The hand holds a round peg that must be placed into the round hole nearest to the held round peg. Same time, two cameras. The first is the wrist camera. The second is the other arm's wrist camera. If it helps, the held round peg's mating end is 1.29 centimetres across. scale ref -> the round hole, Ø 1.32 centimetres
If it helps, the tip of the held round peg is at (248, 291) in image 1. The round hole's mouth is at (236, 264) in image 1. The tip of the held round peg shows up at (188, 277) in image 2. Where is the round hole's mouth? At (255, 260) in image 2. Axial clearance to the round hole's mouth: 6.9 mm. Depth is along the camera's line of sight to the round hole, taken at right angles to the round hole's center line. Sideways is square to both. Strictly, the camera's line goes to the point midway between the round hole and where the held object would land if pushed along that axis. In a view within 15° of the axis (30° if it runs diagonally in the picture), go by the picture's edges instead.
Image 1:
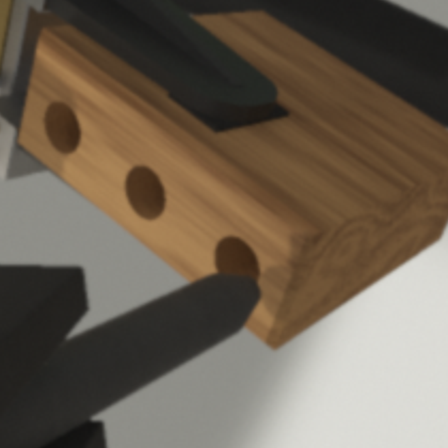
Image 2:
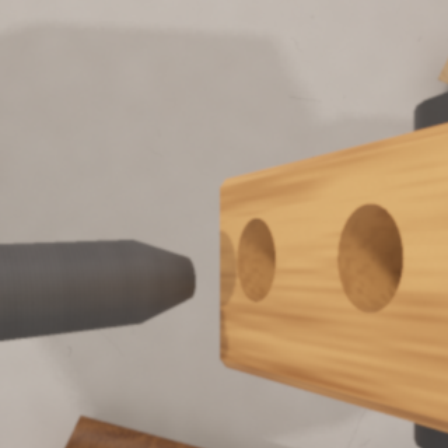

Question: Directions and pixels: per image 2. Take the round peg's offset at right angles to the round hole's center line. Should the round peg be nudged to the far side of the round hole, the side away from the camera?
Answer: No
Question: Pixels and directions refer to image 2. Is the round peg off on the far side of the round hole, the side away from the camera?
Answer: Yes
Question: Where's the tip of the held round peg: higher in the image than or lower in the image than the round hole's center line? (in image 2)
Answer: lower
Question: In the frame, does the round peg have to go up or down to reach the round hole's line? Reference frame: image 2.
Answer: It has to go up in the frame.
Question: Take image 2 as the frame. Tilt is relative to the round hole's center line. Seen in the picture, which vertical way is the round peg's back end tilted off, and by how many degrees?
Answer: Down, 4°
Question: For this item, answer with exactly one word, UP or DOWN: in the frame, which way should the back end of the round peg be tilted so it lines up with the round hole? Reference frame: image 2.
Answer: UP
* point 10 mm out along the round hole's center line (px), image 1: (201, 281)
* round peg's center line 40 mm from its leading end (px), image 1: (74, 380)
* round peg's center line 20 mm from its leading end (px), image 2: (37, 289)
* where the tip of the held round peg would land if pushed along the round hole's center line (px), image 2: (230, 277)
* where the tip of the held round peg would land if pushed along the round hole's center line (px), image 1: (271, 278)
